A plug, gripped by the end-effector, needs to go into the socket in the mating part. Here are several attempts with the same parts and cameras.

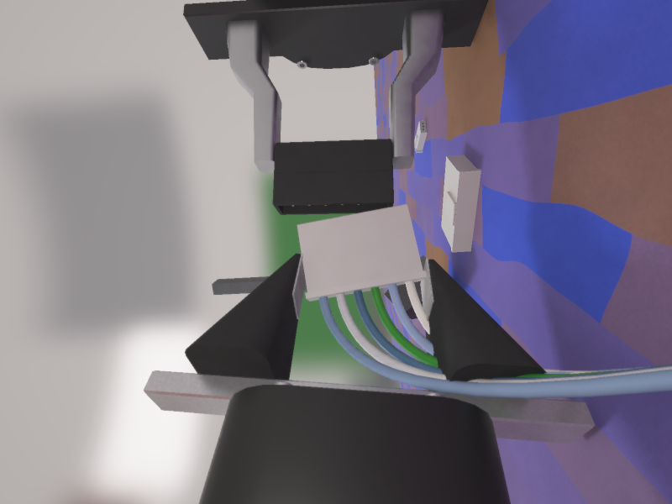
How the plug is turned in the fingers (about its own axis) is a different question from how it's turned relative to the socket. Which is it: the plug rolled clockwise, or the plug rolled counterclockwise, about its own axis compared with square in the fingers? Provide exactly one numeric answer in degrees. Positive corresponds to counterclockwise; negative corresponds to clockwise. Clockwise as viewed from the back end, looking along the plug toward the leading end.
0
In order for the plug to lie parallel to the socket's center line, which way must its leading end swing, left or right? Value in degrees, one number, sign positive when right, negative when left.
10
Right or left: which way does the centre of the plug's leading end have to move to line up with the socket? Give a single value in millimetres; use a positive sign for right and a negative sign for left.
-7

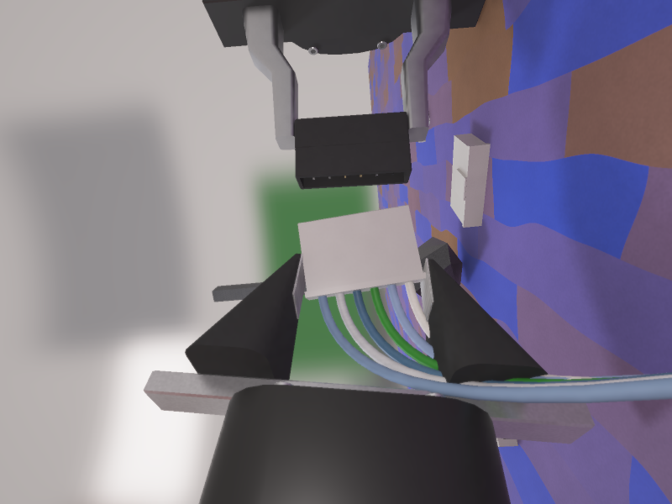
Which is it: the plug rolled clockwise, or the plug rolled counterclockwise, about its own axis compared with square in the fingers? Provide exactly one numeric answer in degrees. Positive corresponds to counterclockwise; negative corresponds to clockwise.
0
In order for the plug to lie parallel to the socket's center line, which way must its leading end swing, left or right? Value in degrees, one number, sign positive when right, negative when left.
7
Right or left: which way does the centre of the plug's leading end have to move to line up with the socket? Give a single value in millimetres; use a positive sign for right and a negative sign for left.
1

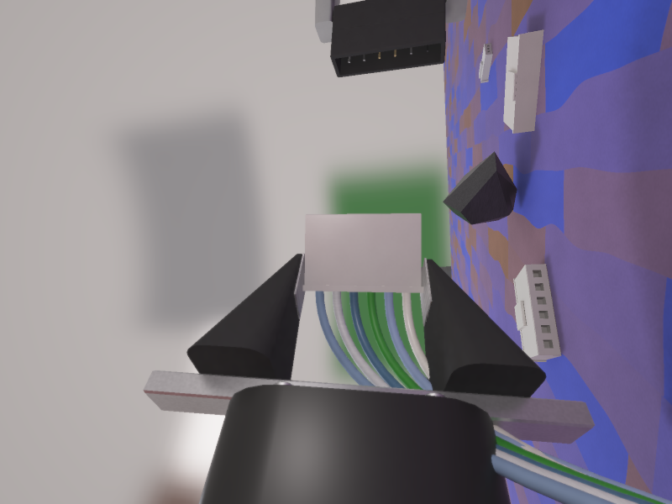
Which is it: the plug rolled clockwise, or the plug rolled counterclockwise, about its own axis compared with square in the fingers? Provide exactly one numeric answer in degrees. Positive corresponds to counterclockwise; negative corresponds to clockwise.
2
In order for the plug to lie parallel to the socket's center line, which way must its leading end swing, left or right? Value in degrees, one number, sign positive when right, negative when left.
2
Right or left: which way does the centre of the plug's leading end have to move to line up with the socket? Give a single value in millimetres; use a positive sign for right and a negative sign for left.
7

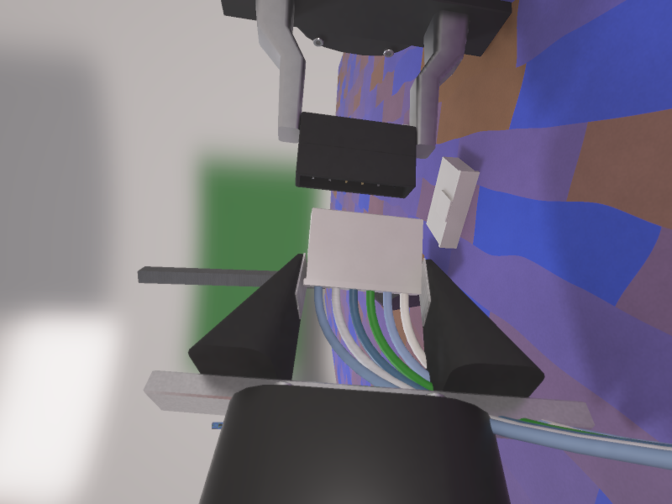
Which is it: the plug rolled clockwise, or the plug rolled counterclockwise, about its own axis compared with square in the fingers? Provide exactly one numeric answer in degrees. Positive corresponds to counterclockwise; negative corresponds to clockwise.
-11
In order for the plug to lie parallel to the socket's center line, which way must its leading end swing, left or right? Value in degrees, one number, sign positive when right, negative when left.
-1
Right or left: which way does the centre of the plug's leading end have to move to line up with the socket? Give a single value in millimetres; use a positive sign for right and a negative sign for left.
-5
